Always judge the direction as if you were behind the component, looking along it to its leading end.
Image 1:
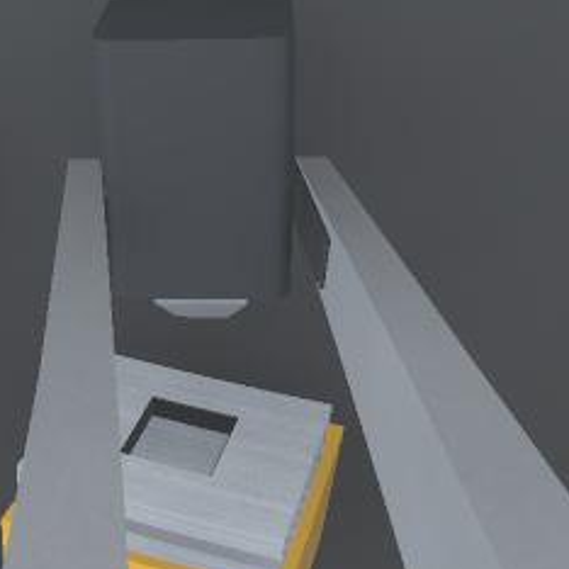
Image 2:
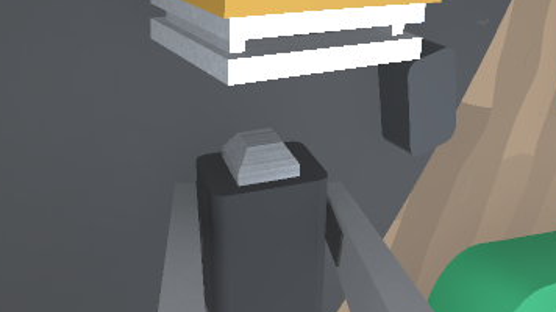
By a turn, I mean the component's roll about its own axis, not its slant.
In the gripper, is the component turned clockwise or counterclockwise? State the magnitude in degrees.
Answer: 10 degrees clockwise
